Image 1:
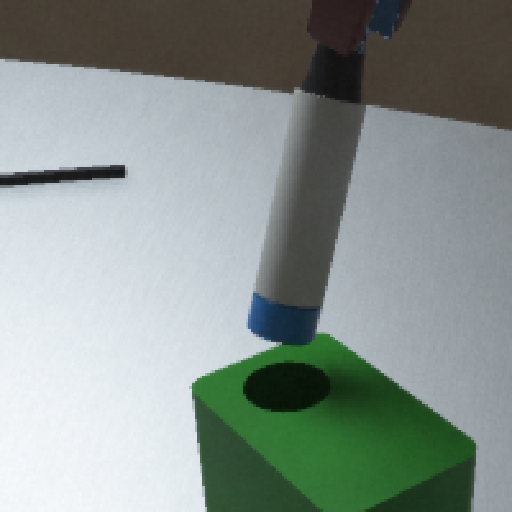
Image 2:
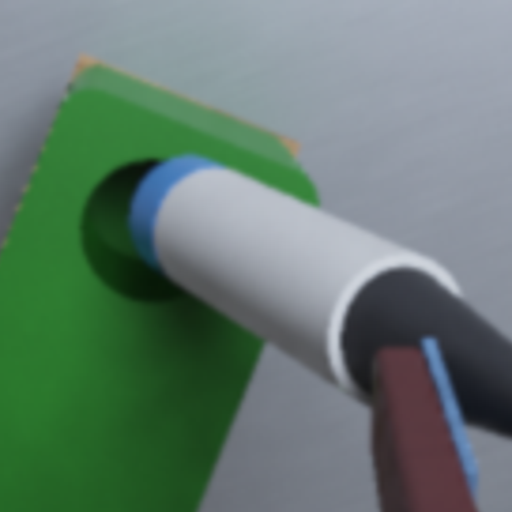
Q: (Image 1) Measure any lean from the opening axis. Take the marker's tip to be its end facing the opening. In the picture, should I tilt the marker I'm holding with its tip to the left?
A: No
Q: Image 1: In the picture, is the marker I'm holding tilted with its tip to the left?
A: Yes
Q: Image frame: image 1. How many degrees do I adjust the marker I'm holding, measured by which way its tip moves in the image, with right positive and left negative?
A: 15°
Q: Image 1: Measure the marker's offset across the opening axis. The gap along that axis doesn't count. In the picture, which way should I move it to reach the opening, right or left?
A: right
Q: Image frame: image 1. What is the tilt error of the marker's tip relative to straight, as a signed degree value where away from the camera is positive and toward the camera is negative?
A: -16°
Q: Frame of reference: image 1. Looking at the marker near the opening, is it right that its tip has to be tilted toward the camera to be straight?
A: No
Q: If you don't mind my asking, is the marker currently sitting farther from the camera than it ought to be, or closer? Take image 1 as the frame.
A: farther
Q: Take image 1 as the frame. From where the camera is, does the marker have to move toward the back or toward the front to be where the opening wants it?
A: front
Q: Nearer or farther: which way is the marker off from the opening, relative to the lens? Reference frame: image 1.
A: Farther
